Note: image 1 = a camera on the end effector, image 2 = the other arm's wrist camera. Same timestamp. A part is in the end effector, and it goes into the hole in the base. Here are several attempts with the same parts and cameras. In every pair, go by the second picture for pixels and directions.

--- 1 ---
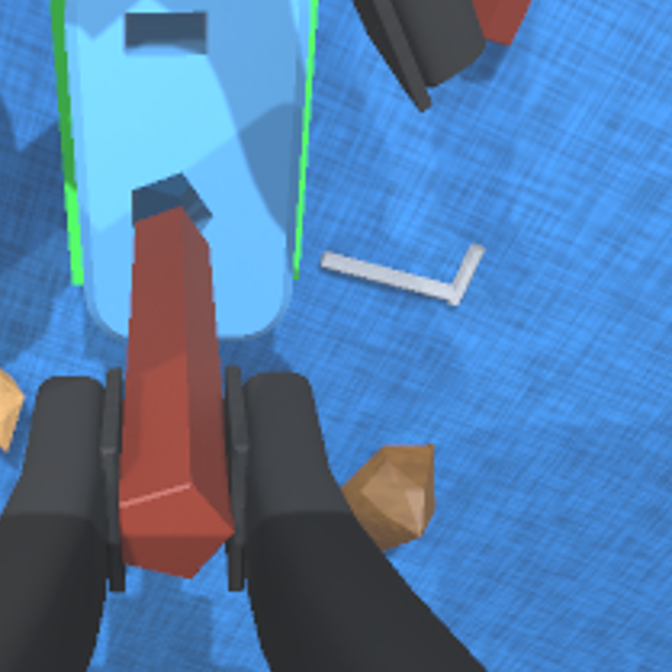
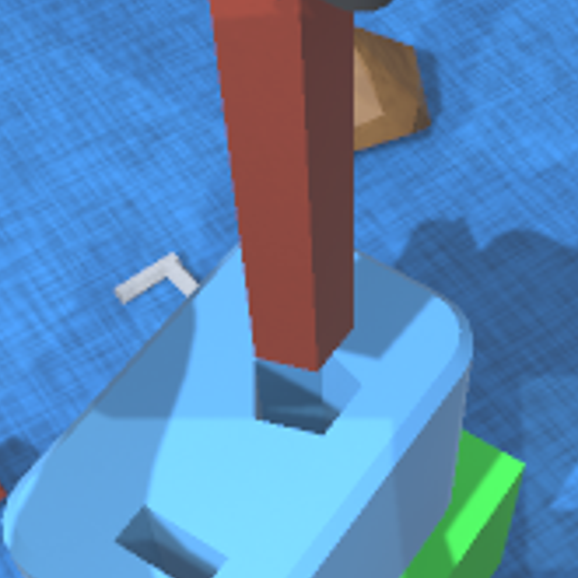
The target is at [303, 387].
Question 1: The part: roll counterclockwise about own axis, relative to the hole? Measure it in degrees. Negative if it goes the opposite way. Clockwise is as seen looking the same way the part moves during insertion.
0

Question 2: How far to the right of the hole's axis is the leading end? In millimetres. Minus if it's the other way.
0.0
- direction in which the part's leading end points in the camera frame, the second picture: [-0.03, 0.48, 0.88]
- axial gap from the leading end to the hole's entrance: 11.7 mm

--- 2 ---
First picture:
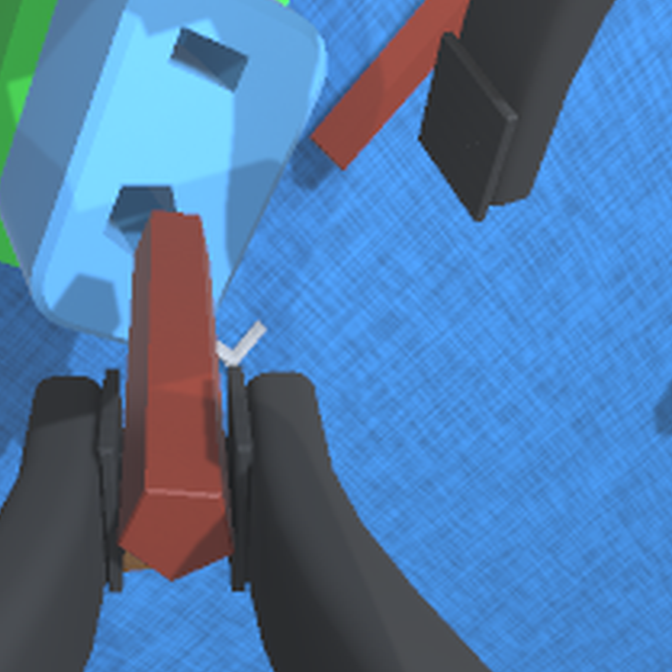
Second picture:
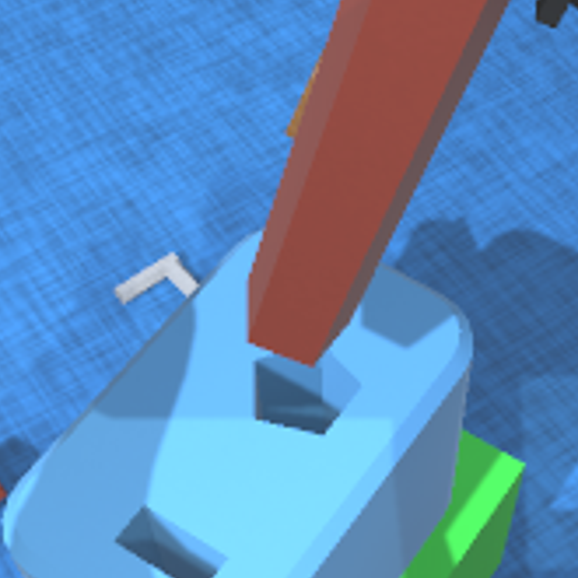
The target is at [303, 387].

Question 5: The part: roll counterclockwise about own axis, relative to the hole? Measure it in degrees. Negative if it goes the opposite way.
1

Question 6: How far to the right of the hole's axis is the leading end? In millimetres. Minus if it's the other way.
-0.6
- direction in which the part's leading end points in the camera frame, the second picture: [-0.28, 0.40, 0.87]
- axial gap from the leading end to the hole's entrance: 18.9 mm

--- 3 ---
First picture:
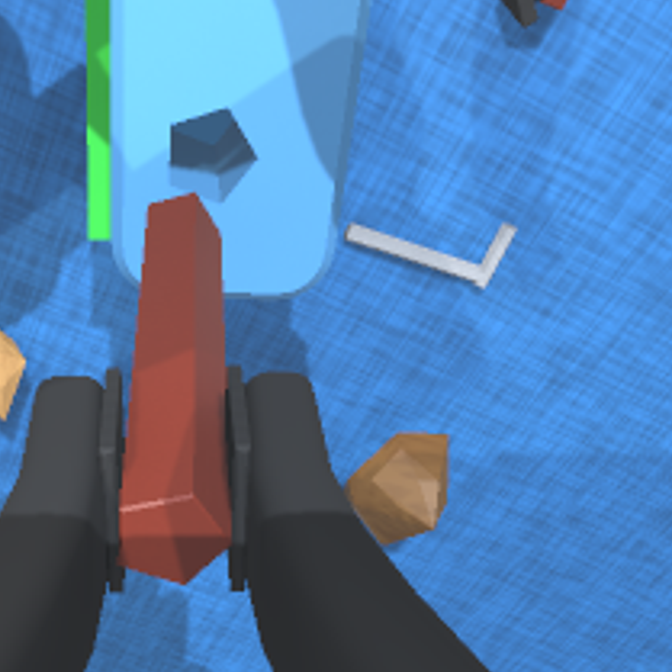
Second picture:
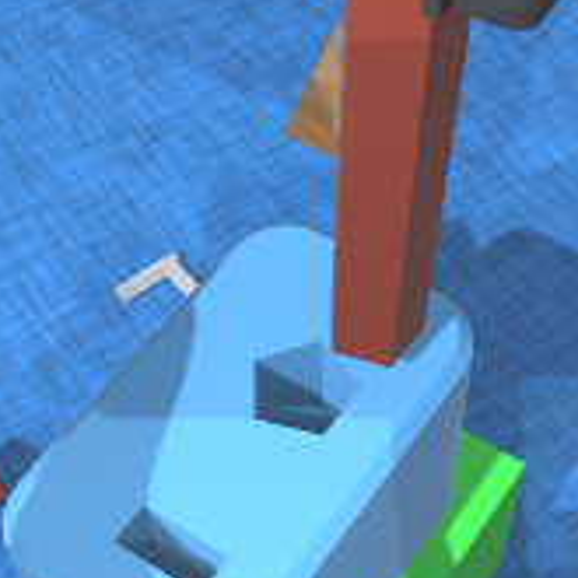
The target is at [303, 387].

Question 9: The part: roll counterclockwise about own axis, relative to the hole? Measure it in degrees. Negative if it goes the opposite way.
-1

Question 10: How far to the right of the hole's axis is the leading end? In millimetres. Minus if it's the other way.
8.5
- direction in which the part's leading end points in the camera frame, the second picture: [-0.07, 0.50, 0.86]
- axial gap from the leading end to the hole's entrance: 4.4 mm

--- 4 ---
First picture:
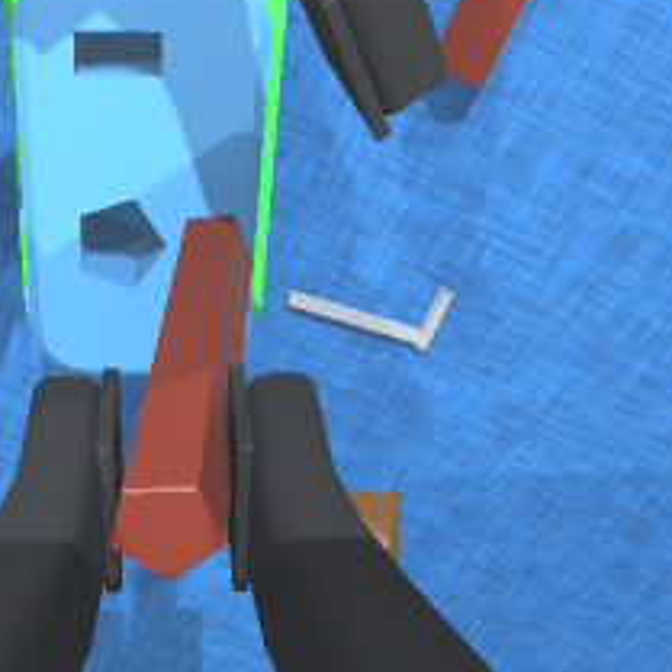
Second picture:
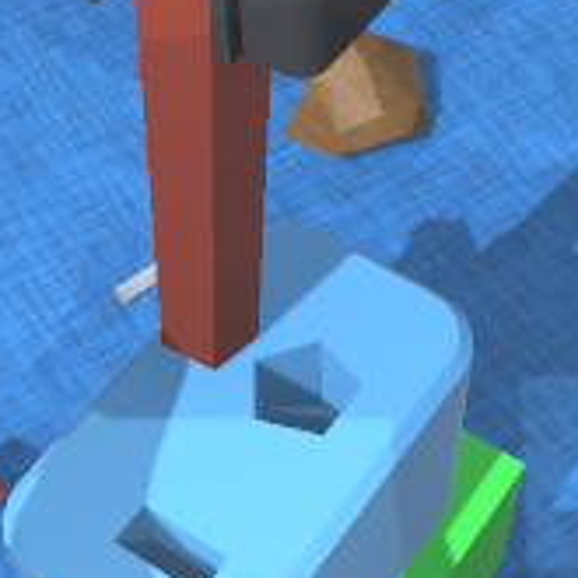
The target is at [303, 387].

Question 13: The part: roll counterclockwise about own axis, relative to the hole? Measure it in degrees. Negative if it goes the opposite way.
-11

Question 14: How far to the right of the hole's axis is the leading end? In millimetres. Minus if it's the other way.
-10.4
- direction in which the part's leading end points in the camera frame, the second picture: [-0.13, 0.45, 0.89]
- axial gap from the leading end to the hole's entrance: 0.7 mm

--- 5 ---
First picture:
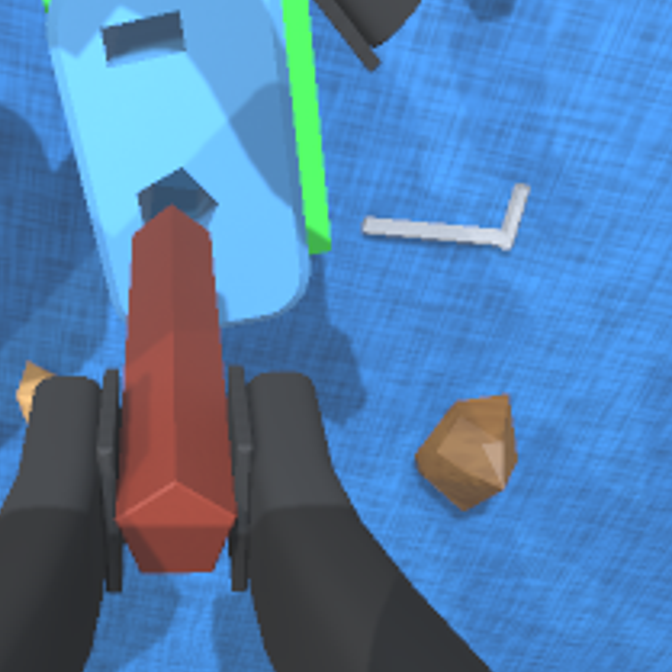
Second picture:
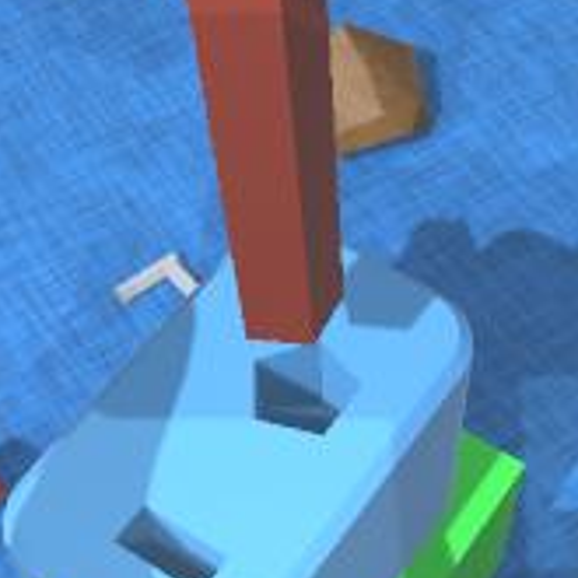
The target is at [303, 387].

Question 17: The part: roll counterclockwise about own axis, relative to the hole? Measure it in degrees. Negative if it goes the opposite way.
8

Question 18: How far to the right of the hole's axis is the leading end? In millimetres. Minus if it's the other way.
-1.0
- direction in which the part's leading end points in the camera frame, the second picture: [0.00, 0.50, 0.87]
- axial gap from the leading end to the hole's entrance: 17.9 mm

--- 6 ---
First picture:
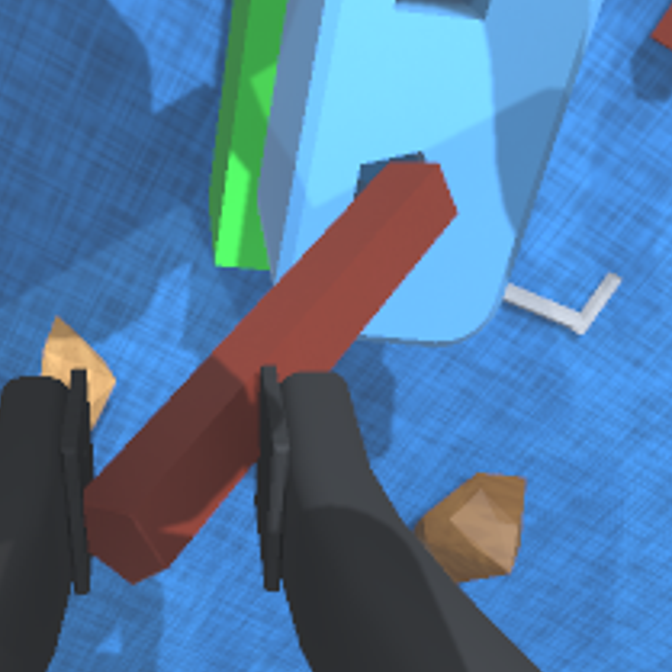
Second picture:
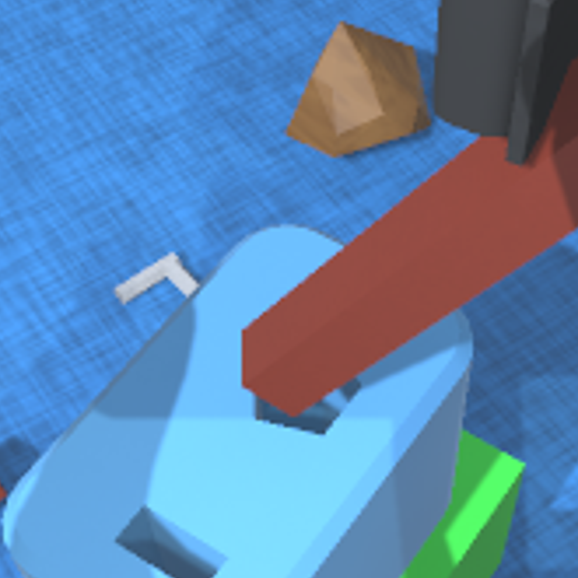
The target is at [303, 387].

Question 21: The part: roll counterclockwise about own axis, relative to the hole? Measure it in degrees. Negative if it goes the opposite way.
1

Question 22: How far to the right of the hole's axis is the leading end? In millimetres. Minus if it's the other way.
-2.8
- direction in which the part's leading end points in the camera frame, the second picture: [-0.59, 0.32, 0.74]
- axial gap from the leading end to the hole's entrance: 5.3 mm
